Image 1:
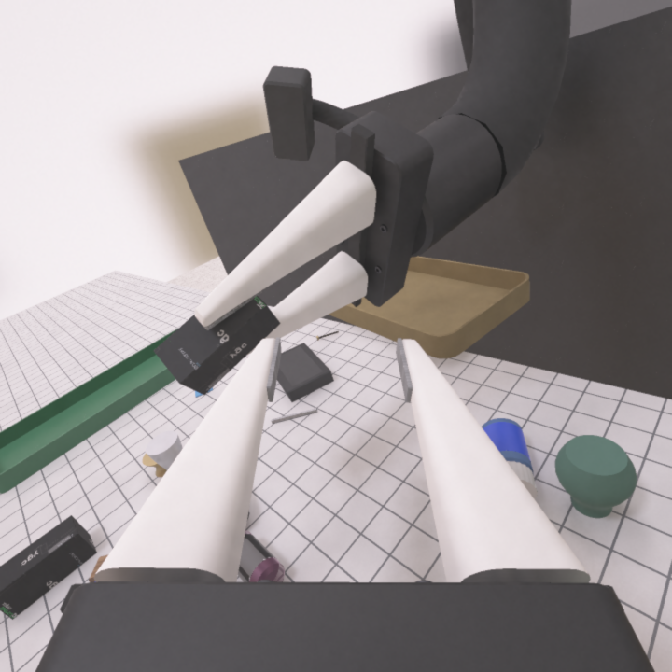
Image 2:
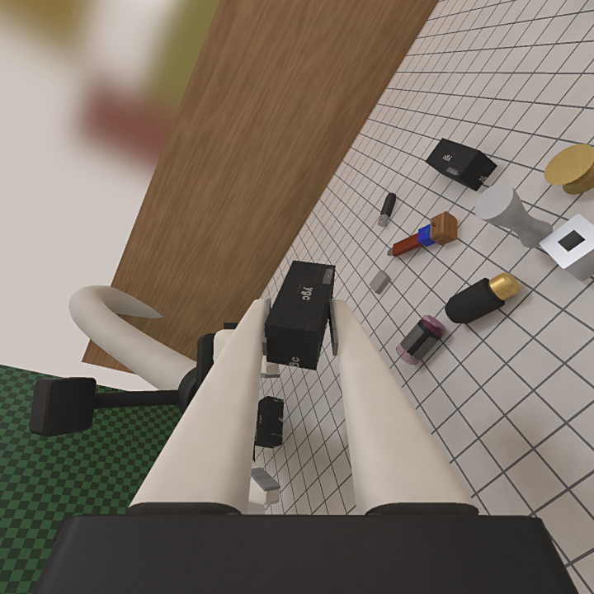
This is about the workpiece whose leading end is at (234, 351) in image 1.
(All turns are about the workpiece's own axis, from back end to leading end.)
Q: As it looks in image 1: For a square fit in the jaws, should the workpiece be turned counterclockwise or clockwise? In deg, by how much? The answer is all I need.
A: 13° clockwise
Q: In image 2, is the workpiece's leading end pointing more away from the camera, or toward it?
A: Away
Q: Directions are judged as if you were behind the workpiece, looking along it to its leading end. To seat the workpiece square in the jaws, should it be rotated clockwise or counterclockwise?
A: Counterclockwise
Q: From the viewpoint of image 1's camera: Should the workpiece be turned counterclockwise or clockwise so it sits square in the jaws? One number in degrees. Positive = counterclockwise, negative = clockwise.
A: -13
